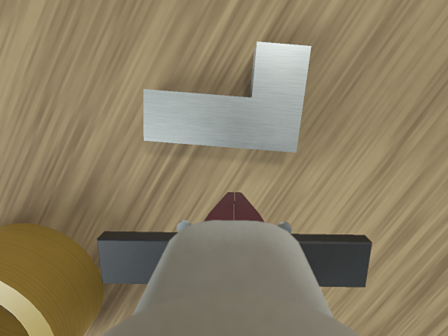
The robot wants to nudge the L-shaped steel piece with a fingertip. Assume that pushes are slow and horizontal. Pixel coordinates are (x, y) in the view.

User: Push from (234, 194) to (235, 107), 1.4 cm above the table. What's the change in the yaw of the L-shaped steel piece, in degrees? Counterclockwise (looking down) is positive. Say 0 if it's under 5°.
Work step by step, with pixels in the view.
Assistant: In the view, it goes mostly up.
The center of mass is at (235, 109).
The push's line passes through the center of mass.
Pushing up, through the center of mass, slides it with almost no turn.
Answer: 0
